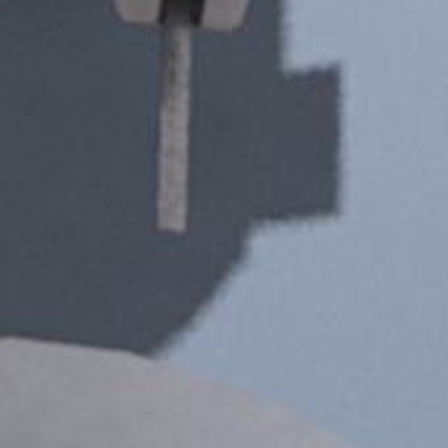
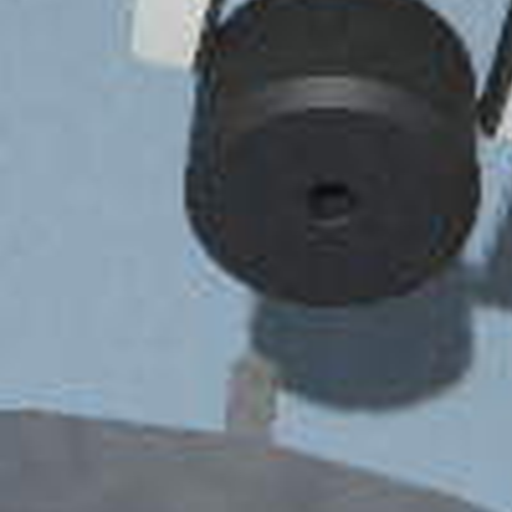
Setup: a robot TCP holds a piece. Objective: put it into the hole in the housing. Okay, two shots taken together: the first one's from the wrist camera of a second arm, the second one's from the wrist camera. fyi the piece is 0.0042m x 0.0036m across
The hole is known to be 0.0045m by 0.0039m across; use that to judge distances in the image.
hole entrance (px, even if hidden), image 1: (126, 380)
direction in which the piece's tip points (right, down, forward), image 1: [-0.04, 0.98, -0.20]
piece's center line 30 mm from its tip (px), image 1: (176, 13)
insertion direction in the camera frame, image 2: [0.10, -0.56, 0.82]
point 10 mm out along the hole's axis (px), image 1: (129, 303)
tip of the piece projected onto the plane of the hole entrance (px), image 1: (164, 381)
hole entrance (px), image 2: (330, 203)
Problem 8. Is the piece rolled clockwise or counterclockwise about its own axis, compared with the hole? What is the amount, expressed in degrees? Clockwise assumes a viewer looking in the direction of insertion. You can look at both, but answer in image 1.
Can't tell exactly from this view: probably between 11.0° clockwise and 19.0° counterclockwise. A closer look or another angle would help.
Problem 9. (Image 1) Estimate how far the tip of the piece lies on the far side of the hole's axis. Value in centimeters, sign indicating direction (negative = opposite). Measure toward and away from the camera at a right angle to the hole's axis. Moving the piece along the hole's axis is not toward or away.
+0.14
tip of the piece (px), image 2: (254, 371)
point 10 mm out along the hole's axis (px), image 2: (326, 284)
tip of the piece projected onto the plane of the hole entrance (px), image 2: (267, 206)
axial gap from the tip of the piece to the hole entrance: 1.95 cm
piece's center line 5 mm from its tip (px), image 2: (250, 417)
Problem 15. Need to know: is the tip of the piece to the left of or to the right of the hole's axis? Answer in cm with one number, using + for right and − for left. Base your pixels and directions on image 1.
+0.49
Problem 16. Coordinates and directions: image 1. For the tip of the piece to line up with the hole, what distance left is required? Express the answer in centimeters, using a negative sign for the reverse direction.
+0.49
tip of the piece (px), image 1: (169, 233)
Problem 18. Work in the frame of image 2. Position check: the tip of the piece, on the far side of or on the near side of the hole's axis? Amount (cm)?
far side, 0.07 cm
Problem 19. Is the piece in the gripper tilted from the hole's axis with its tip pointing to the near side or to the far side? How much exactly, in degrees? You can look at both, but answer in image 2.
0.0°
